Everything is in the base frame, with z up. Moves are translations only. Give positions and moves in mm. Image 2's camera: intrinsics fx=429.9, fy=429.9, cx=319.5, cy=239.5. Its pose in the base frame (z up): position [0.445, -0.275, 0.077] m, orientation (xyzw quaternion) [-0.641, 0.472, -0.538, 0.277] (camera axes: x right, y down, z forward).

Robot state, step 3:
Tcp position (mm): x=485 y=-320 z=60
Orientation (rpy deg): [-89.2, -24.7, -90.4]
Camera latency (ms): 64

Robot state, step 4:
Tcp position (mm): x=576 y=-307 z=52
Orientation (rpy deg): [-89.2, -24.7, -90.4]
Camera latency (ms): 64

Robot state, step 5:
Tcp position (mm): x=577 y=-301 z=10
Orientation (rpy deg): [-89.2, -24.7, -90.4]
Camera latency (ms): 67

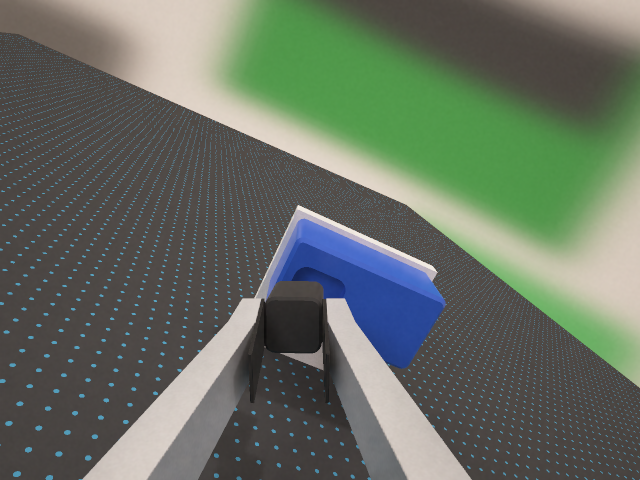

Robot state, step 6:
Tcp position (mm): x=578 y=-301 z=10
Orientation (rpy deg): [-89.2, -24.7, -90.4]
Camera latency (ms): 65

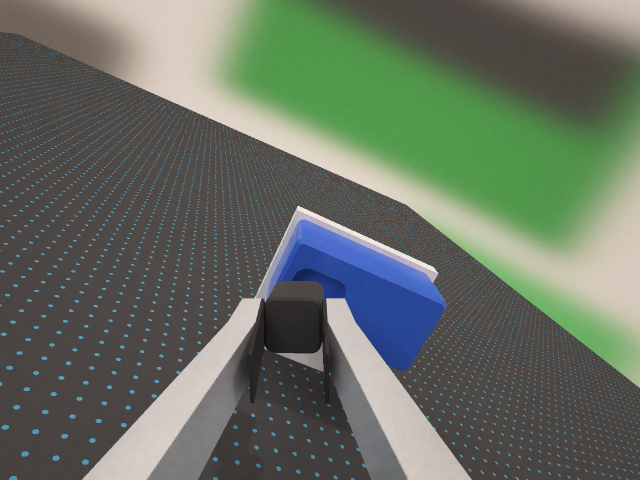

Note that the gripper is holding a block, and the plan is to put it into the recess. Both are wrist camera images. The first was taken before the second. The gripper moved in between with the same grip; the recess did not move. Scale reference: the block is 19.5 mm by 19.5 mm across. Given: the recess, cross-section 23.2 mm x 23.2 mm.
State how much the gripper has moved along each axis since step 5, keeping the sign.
x=1 y=0 z=0
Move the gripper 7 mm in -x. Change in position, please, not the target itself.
x=-7 y=0 z=0
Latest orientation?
[-89.2, -24.7, -90.4]
